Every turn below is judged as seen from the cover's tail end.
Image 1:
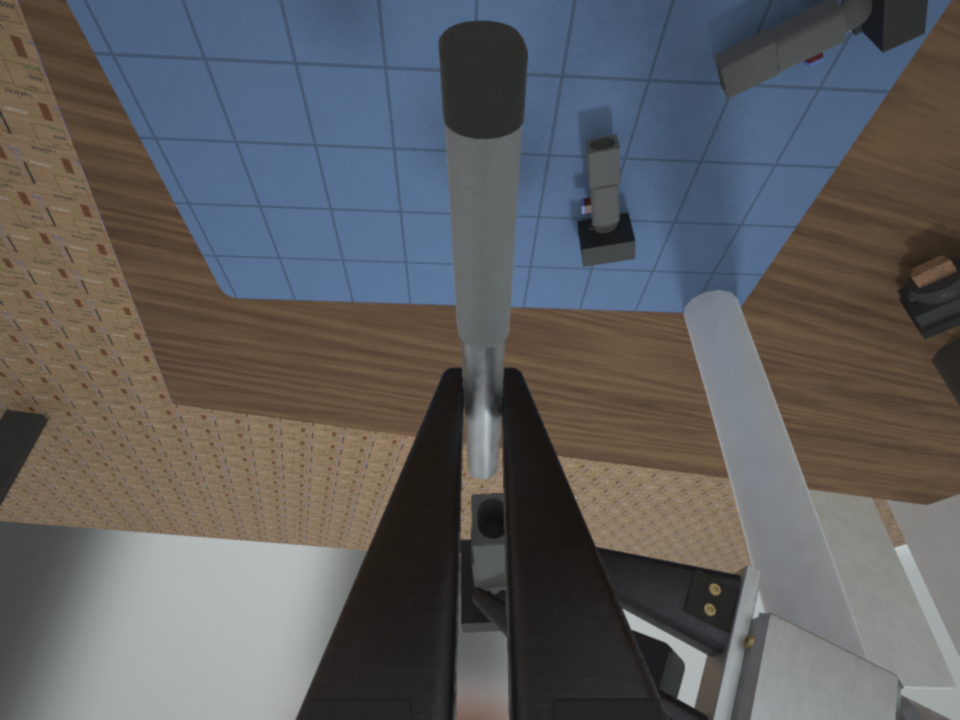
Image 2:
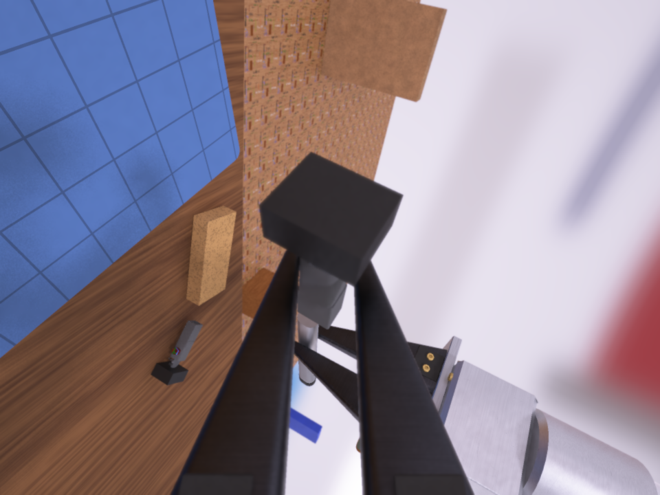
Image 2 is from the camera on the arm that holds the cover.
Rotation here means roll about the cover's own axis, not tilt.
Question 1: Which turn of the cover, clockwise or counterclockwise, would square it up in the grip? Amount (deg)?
Counterclockwise, 30°
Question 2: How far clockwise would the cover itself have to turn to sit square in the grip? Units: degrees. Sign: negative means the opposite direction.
-30
